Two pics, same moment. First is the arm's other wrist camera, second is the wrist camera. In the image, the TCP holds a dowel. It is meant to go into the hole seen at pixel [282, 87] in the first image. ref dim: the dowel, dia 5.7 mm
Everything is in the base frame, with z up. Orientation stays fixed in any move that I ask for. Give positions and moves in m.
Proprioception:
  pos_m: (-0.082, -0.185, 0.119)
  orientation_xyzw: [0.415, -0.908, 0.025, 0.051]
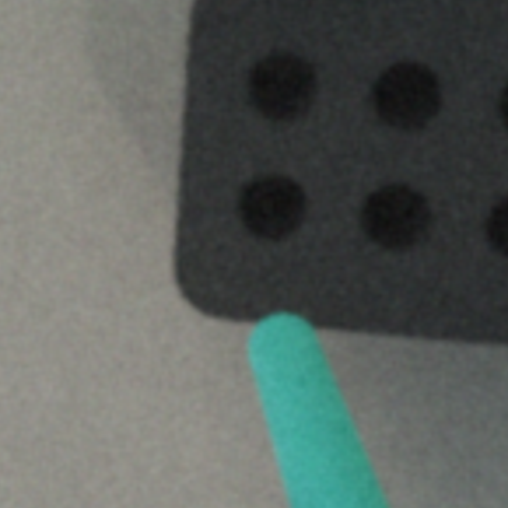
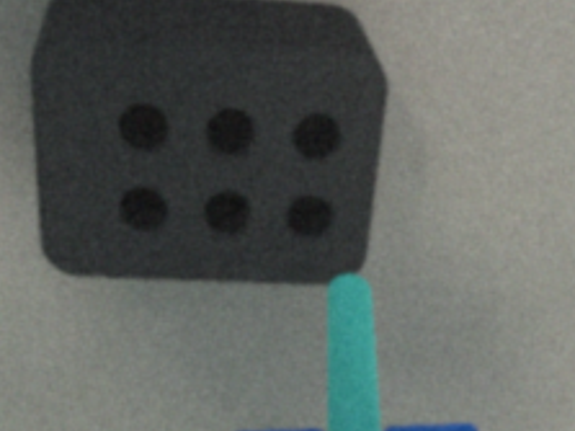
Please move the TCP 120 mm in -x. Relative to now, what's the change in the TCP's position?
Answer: (-0.120, 0.000, 0.000)
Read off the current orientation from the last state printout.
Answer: [0.415, -0.908, 0.025, 0.051]
